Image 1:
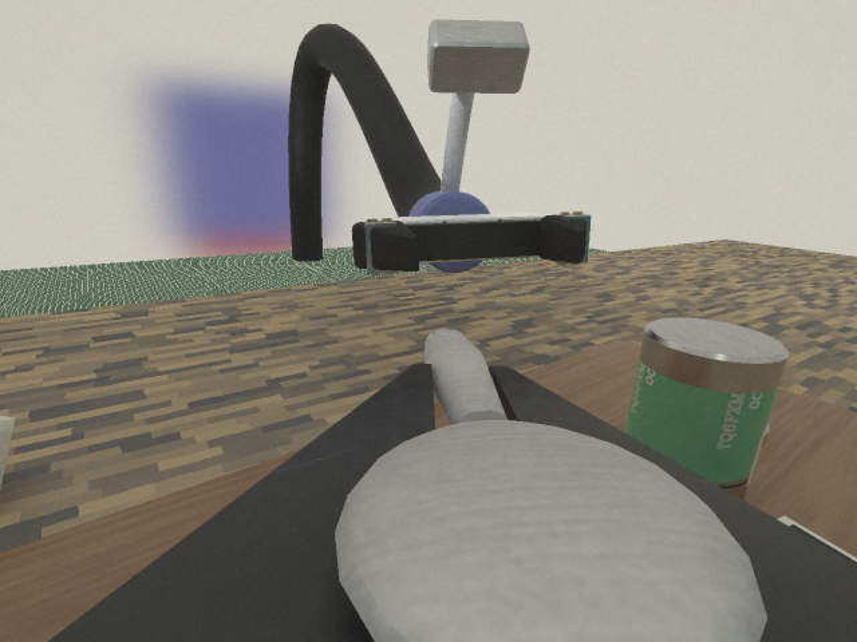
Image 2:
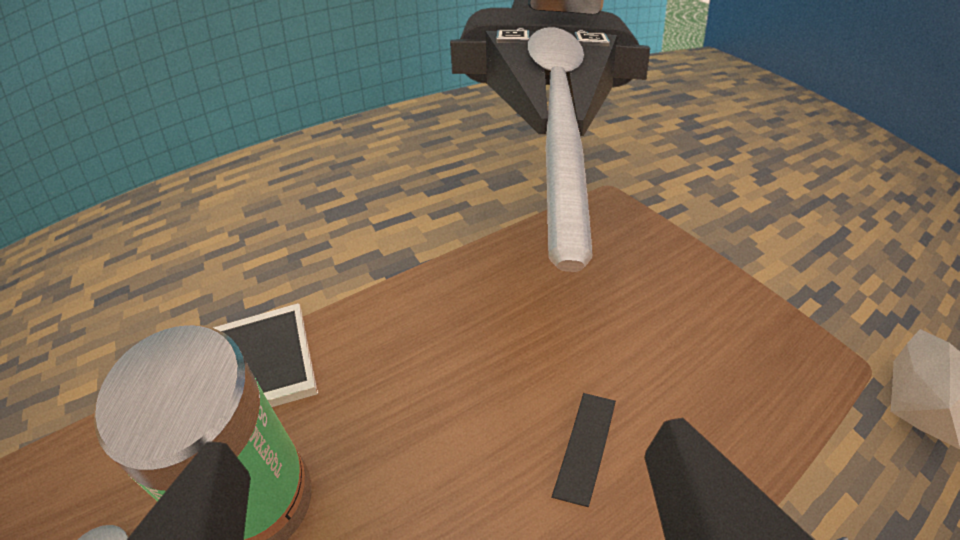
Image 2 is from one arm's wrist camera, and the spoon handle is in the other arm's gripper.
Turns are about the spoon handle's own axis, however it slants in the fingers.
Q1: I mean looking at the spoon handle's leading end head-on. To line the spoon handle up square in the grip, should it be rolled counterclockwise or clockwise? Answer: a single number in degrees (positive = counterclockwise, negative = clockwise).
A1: 5
